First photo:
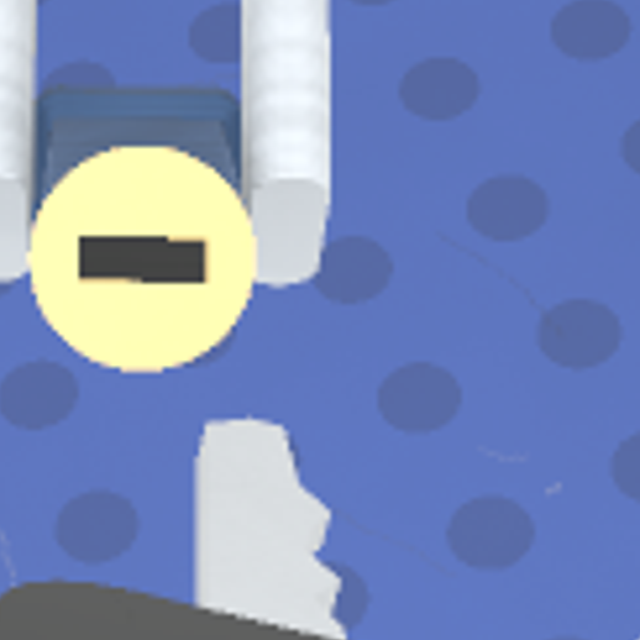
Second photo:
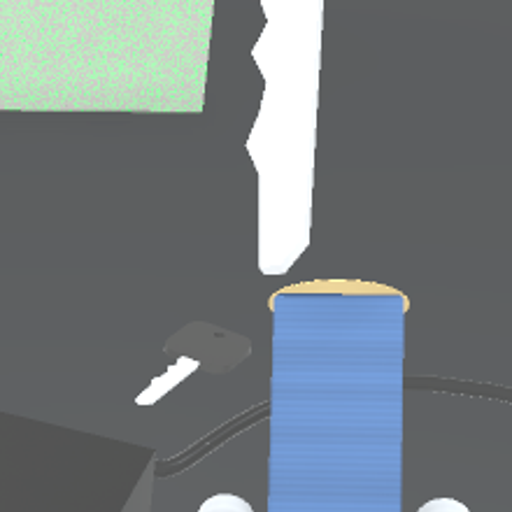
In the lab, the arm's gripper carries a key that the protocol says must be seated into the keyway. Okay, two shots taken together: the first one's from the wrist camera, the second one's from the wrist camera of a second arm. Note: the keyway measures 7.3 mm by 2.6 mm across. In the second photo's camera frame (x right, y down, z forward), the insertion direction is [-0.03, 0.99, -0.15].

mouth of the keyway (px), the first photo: [142, 259]
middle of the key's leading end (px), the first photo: [261, 439]
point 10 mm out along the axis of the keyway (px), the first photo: [144, 292]
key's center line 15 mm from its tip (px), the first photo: [265, 526]
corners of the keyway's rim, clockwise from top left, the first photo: [77, 236], [207, 237], [206, 282], [77, 281]
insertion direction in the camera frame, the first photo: [0.00, -0.33, 0.94]
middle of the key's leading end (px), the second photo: [271, 270]
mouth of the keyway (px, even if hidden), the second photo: [338, 304]
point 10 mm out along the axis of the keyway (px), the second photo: [340, 200]
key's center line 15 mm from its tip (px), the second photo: [280, 131]
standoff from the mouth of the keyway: 6.5 mm
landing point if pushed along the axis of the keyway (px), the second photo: [269, 334]
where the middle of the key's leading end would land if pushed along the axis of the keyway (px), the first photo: [255, 412]
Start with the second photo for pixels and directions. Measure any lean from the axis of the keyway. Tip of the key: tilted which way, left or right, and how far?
2° to the left
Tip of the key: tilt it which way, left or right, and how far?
2° to the right
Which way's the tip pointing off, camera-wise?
Toward the camera.
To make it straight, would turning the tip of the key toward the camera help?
No
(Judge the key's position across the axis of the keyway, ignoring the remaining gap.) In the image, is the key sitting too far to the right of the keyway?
No
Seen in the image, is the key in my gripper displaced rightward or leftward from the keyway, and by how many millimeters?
Leftward, 6.4 mm
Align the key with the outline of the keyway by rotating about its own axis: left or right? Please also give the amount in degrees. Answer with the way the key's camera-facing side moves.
13 deg right
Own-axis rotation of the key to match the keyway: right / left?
right
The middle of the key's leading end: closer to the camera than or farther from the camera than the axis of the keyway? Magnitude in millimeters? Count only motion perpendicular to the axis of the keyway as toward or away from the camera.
8.9 mm farther
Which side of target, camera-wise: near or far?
Far.
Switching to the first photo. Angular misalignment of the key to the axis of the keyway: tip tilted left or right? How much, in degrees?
2 deg right
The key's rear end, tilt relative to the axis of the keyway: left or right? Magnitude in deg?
2 deg left
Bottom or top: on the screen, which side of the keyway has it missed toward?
bottom
